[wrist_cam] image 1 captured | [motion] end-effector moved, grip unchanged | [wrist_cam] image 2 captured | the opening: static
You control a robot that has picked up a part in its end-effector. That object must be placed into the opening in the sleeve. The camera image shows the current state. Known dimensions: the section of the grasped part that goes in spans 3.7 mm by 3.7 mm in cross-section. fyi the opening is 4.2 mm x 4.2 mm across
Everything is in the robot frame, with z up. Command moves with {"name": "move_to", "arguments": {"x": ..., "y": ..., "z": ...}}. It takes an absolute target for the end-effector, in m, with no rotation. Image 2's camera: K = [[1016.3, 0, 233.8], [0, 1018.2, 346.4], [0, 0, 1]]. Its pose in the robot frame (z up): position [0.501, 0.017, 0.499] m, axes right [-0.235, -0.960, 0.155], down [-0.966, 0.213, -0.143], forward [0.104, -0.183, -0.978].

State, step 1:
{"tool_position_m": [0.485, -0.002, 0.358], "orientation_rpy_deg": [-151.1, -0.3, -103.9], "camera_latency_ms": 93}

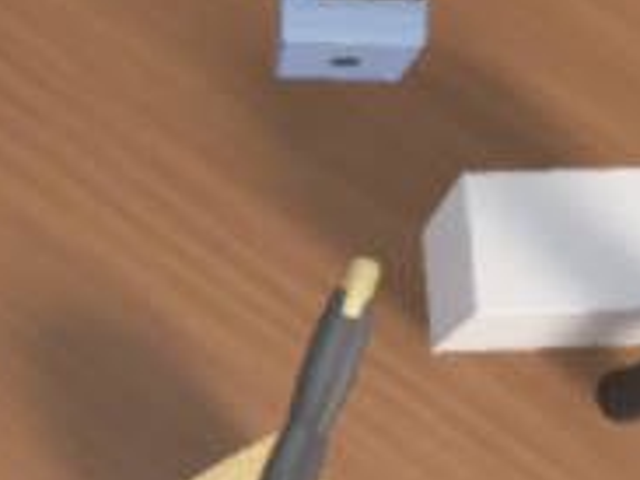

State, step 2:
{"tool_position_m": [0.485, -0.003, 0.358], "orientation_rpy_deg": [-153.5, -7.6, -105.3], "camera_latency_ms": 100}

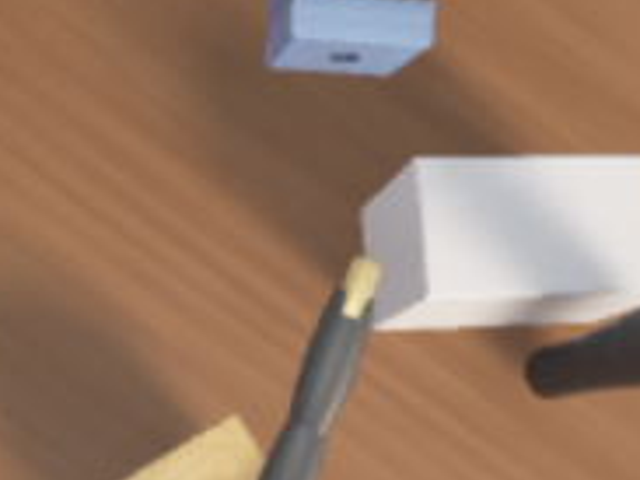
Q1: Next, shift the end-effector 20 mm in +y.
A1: {"name": "move_to", "arguments": {"x": 0.485, "y": 0.017, "z": 0.358}}

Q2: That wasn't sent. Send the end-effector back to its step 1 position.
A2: {"name": "move_to", "arguments": {"x": 0.485, "y": -0.002, "z": 0.358}}
